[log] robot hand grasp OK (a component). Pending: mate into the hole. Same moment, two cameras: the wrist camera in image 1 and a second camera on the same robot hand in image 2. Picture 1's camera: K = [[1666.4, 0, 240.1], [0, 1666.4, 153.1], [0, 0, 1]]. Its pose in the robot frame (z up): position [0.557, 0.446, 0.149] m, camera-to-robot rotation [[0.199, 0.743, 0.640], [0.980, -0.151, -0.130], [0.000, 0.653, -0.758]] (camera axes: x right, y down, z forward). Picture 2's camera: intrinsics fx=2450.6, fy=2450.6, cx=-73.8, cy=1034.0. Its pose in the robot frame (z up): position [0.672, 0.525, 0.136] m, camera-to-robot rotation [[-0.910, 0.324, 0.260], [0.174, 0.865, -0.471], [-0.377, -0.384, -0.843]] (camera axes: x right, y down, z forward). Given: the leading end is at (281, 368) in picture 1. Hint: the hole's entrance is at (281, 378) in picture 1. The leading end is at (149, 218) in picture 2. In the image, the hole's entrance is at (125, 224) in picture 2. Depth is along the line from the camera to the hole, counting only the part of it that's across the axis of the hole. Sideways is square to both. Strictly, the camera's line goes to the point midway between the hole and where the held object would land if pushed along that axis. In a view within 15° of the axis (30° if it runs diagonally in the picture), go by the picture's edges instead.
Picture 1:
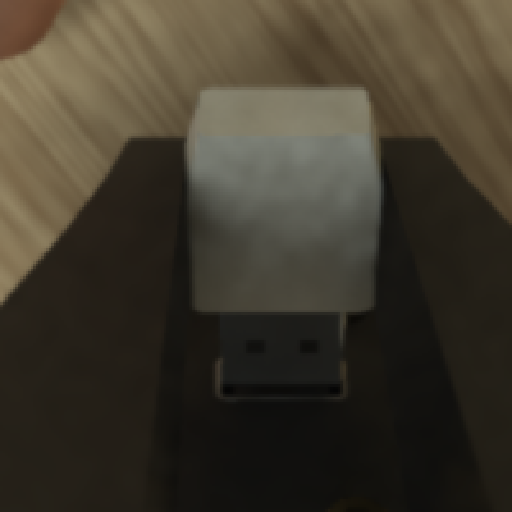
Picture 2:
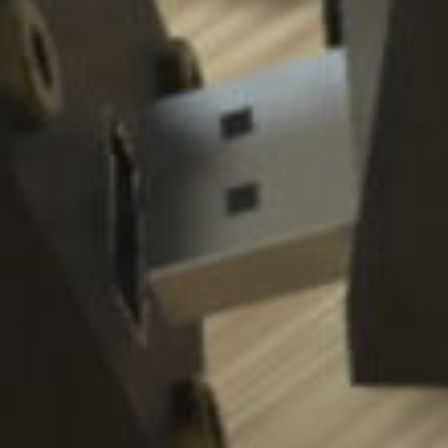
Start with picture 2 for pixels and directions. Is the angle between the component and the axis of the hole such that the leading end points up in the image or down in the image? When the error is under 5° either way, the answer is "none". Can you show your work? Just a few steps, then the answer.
Leading end at (149, 218)
10 mm back along its center line: (329, 167)
If it were straight, that would be at (329, 168)
The difference has a component of 0.9 px up in the image
At about 19.59 px/mm, that's 0.9 / 19.59 = 0.0 mm
Its rear end leans asin(0.0 / 10) = 0° that way
Answer: none
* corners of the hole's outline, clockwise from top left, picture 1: (220, 360), (341, 360), (343, 396), (220, 397)
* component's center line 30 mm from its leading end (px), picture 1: (283, 143)
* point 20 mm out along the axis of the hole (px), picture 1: (283, 236)
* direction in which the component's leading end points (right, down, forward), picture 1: [0.01, 0.76, 0.65]
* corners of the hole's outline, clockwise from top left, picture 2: (108, 107), (135, 168), (142, 341), (114, 284)
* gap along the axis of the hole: 1.4 mm
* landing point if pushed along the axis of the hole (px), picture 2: (125, 224)
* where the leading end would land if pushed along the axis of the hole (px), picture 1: (281, 378)
